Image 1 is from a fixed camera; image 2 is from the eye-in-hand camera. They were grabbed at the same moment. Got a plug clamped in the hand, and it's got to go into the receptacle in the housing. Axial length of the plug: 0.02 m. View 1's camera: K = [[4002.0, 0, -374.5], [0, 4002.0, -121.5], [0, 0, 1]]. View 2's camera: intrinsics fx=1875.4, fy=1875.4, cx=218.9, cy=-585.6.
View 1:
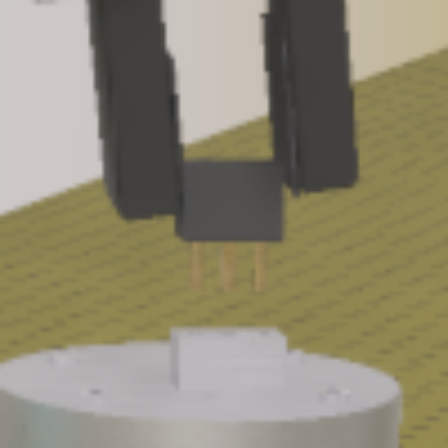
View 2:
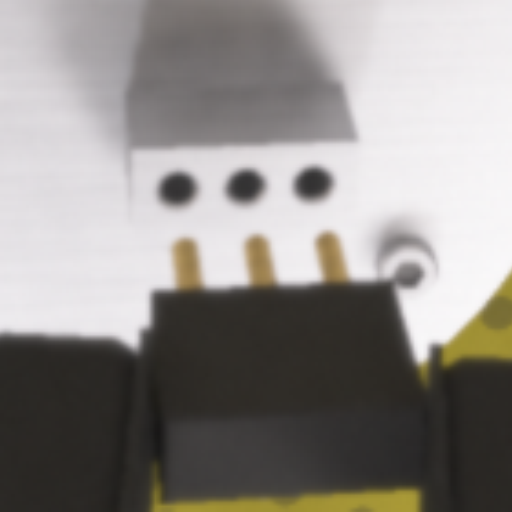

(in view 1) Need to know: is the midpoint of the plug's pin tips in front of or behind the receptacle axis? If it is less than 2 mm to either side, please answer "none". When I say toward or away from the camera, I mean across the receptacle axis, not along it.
none
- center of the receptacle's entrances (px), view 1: (228, 333)
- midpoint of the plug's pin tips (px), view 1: (228, 289)
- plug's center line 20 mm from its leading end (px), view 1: (230, 164)
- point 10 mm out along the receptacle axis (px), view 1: (229, 271)
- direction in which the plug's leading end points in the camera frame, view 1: [-0.01, 1.00, 0.07]
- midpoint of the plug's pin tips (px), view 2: (256, 246)
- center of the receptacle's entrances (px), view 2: (246, 187)
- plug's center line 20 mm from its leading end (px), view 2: (294, 451)
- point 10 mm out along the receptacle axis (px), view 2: (261, 273)
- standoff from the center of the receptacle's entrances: 7 mm
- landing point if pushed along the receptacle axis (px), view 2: (245, 187)
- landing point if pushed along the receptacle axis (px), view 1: (227, 333)
